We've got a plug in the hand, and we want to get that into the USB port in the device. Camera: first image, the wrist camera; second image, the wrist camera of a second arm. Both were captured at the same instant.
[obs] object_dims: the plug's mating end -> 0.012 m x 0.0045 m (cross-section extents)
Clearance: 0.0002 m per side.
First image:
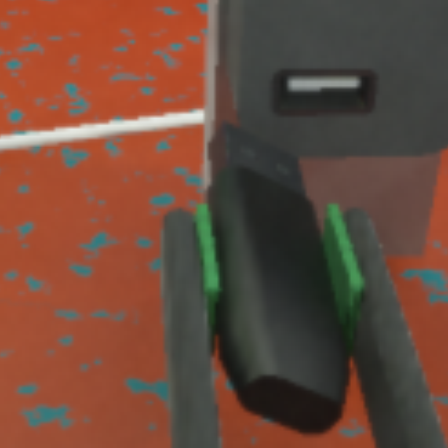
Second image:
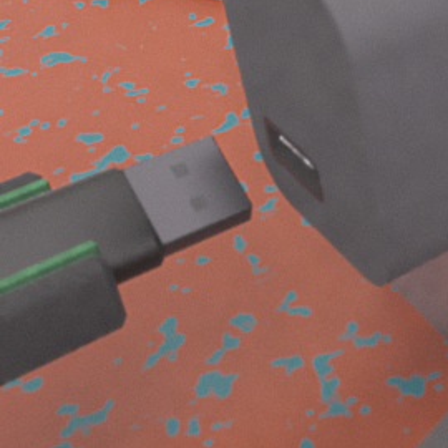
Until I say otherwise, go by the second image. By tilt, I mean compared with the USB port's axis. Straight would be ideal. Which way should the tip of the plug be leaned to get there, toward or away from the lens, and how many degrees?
Away from the lens, 2°
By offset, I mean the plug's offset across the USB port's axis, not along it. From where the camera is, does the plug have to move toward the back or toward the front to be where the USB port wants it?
front
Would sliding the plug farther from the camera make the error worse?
Yes
